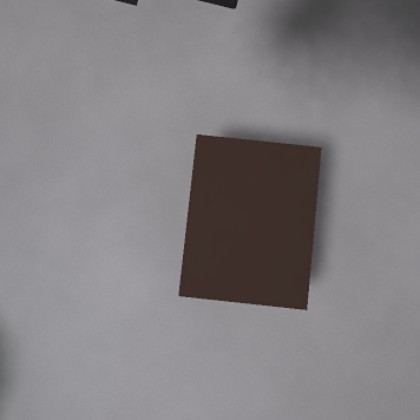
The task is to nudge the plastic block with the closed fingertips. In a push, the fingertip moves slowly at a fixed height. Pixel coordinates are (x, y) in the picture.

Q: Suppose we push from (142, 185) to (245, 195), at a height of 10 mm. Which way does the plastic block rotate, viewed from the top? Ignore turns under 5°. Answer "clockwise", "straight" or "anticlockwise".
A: clockwise
